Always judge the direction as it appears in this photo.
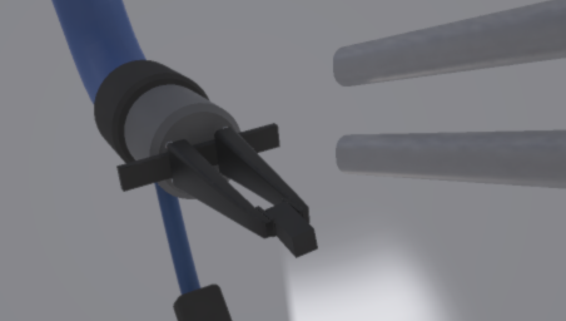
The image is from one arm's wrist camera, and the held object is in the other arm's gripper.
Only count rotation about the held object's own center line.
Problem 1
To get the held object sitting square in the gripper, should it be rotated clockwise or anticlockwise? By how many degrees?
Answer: 7 deg clockwise
